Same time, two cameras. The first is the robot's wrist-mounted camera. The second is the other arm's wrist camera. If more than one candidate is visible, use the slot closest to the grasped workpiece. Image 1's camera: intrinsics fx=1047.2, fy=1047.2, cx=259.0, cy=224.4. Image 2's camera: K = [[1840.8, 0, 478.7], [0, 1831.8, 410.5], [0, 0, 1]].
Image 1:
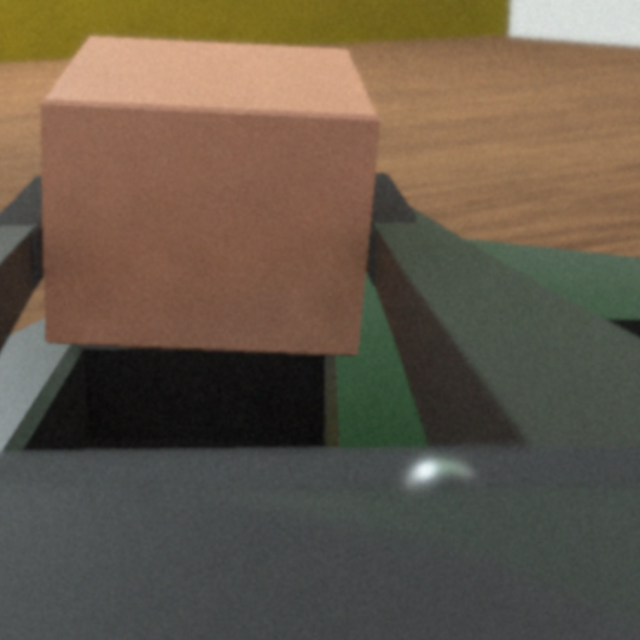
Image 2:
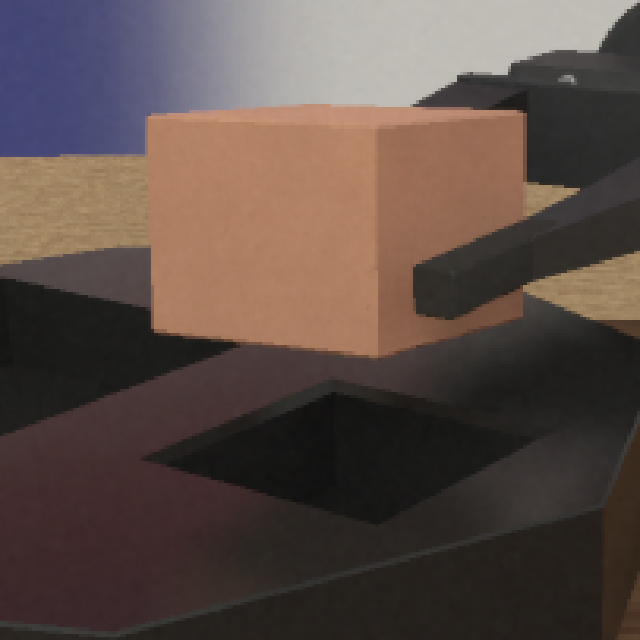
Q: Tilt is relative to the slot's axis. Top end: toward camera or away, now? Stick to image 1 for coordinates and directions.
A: toward

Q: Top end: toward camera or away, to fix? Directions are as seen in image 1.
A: away

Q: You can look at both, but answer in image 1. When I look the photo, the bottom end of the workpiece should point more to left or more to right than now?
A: right

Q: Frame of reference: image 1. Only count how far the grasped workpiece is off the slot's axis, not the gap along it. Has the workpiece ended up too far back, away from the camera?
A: No

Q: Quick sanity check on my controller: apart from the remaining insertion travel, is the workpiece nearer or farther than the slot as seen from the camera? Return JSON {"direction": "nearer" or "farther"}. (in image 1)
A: {"direction": "nearer"}

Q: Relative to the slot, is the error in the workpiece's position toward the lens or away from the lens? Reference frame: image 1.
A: Toward the lens

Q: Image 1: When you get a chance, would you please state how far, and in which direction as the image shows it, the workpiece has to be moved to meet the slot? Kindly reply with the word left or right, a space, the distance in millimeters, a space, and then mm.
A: left 4 mm

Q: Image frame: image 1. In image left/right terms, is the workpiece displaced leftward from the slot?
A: No

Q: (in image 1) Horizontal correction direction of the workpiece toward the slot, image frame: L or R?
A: L

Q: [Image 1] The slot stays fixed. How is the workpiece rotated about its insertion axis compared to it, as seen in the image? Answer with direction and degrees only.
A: counterclockwise 4 degrees
